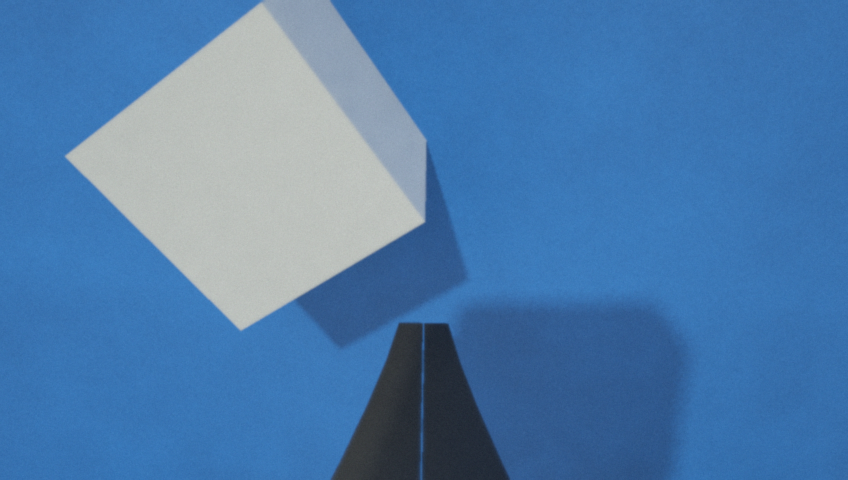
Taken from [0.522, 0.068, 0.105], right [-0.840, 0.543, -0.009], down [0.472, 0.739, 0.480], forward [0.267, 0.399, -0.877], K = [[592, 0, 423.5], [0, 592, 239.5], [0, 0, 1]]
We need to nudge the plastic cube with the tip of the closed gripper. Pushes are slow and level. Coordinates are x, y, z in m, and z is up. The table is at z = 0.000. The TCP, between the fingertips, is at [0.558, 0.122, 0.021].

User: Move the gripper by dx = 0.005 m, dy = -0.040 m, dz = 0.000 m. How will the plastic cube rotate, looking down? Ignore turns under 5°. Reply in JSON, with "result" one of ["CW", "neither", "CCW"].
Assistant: {"result": "CW"}

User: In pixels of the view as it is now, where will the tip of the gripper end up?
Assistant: [252, 173]

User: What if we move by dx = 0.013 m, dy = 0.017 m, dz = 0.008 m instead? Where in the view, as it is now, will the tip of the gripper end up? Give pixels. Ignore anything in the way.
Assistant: [412, 455]
